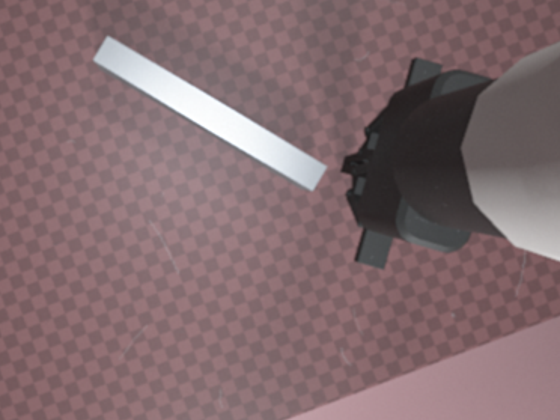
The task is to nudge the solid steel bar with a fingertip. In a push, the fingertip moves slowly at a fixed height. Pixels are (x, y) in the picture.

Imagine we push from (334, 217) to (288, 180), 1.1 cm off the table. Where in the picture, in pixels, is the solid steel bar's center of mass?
(208, 116)

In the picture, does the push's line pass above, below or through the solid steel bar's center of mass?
Through it

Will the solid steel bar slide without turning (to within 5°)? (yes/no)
yes
